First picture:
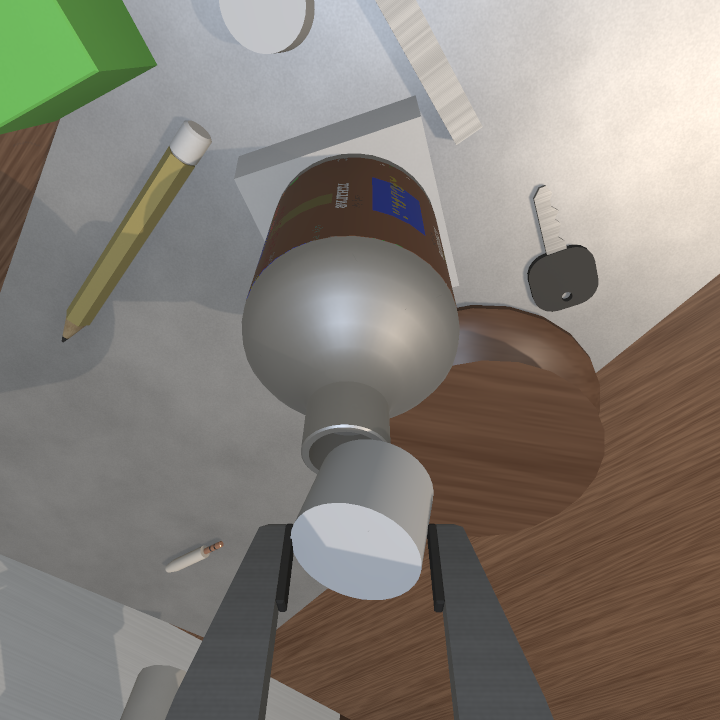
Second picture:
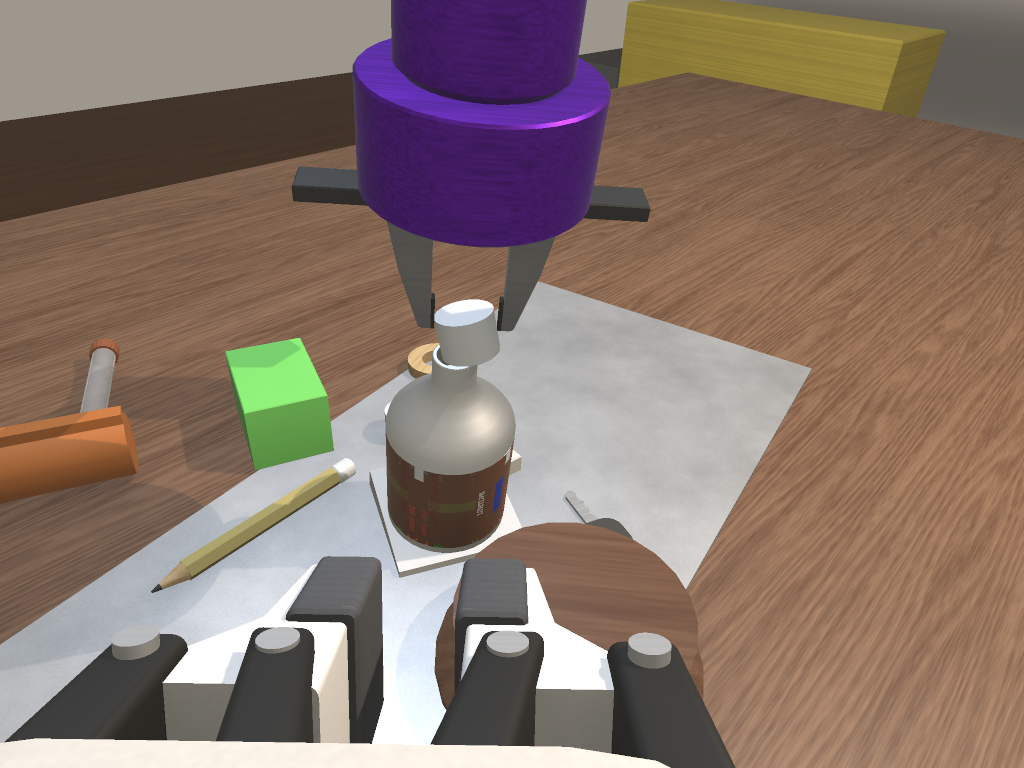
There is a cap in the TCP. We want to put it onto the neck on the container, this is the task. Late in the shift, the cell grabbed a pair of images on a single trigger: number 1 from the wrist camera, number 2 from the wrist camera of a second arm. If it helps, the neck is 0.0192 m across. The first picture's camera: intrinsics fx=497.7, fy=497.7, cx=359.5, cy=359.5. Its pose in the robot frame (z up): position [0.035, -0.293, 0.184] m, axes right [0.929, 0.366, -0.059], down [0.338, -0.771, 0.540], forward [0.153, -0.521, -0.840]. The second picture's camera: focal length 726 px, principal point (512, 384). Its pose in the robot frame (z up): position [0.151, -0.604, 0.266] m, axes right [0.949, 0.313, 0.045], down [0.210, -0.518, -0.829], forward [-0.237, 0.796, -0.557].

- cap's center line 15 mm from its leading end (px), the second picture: (465, 319)

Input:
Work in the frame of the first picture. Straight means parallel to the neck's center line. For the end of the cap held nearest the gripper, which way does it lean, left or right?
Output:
left

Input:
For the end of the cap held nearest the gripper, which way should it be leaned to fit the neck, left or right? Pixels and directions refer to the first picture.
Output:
right

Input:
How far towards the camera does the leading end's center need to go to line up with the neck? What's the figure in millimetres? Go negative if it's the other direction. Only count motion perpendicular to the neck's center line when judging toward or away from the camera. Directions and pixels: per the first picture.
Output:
4

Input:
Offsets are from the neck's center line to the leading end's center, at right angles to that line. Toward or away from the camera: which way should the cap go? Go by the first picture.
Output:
Toward the camera
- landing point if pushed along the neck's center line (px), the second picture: (470, 361)
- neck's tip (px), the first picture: (345, 456)
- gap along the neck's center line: 5 mm
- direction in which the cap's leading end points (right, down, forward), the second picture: [0.14, 0.85, 0.50]
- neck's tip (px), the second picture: (455, 354)
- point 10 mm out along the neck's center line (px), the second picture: (456, 336)
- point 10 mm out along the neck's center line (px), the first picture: (344, 496)
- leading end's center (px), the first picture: (375, 485)
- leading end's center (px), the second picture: (471, 352)
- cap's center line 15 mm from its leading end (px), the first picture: (358, 540)

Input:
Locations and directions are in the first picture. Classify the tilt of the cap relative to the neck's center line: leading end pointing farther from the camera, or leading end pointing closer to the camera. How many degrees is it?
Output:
farther, 12°
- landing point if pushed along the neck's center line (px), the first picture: (375, 466)

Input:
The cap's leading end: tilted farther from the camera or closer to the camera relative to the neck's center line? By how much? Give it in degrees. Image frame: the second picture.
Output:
closer, 12°

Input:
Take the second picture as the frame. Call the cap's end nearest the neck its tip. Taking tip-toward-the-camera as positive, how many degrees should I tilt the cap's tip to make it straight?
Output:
-12 degrees
